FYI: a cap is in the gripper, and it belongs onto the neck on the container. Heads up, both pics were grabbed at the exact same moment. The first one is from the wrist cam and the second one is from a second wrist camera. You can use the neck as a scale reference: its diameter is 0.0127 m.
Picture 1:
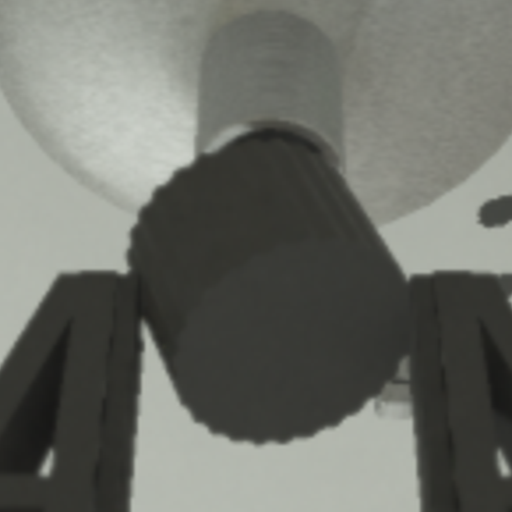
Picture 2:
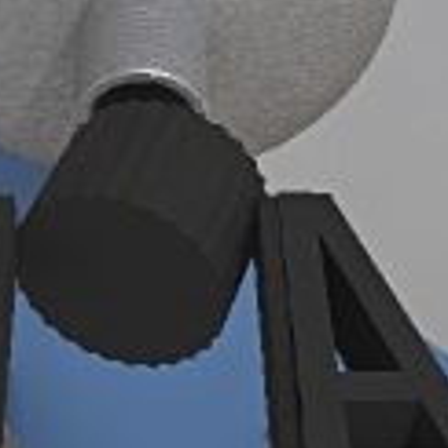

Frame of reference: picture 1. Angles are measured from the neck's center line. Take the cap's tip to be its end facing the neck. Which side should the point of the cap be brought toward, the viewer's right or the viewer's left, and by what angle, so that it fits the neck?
The viewer's right, 19°

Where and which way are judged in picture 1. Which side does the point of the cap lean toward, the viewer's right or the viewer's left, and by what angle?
The viewer's left, 19°

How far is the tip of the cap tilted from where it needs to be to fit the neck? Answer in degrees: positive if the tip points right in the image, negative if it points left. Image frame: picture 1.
-19°

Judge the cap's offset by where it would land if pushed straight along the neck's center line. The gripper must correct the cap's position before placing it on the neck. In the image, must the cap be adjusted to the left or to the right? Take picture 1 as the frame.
To the right

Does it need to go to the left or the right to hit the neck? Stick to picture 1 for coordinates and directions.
right
